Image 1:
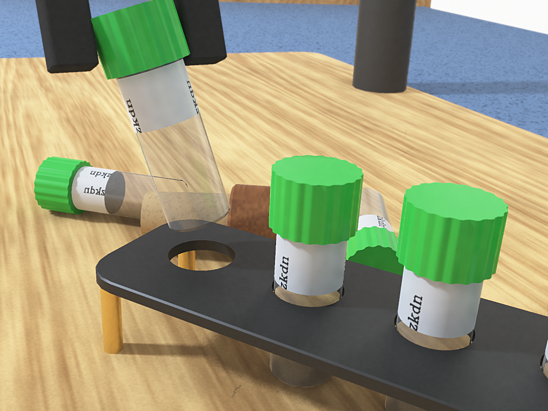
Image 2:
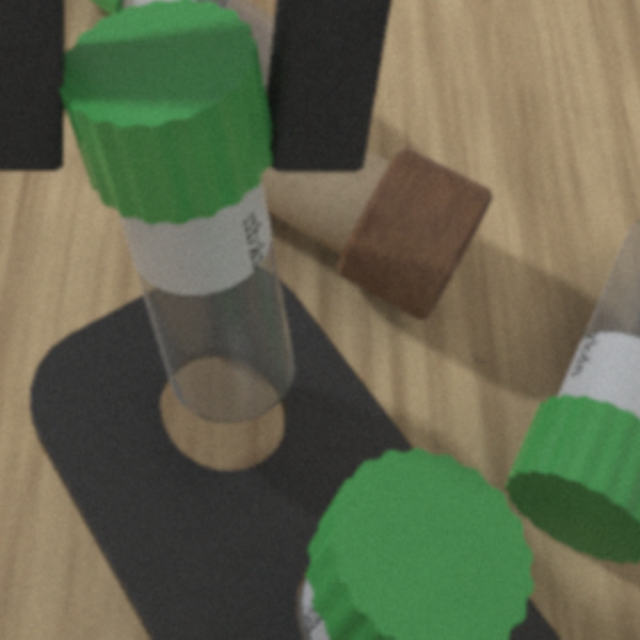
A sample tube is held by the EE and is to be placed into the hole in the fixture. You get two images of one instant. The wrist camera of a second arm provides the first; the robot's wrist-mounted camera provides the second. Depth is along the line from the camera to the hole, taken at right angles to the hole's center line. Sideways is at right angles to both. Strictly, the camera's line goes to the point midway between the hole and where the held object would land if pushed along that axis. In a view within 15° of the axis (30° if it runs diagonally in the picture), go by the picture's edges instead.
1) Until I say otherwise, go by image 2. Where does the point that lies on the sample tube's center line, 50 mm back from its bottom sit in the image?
(162, 83)

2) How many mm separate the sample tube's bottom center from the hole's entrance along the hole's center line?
9.7 mm

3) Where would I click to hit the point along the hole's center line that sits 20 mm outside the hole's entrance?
(243, 344)

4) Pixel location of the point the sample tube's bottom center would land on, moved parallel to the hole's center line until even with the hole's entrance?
(223, 401)

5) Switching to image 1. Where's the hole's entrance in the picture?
(201, 254)

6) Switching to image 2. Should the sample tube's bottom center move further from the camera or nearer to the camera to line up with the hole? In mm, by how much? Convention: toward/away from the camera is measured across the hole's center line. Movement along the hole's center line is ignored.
nearer, 0.8 mm

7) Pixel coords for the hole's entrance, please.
(224, 407)

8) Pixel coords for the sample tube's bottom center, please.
(232, 372)

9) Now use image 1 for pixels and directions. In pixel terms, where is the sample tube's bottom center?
(200, 219)

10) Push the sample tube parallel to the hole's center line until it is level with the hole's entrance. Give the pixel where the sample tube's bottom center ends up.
(200, 253)

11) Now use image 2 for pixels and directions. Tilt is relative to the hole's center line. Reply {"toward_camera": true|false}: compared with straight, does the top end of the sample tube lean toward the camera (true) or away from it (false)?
{"toward_camera": false}

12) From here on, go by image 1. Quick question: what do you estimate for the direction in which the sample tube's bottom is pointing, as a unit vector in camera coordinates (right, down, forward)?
[0.27, 0.91, 0.31]

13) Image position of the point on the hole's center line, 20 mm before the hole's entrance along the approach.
(202, 182)

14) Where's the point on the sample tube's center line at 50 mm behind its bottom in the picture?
(133, 22)

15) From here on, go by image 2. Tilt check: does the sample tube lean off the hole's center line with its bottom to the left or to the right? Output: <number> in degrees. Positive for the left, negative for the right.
-18

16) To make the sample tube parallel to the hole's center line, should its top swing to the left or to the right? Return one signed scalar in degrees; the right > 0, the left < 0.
18
